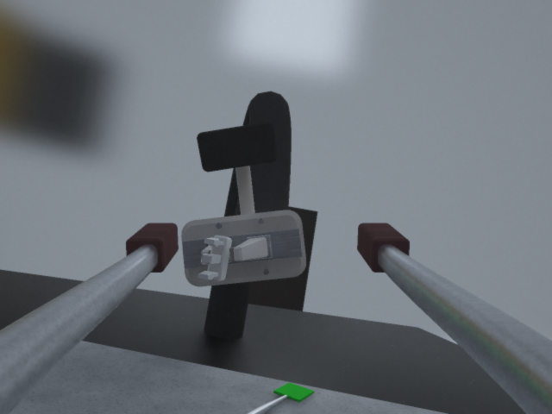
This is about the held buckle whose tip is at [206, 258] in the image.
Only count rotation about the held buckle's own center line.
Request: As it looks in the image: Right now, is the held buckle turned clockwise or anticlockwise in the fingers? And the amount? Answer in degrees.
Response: Clockwise, 15°
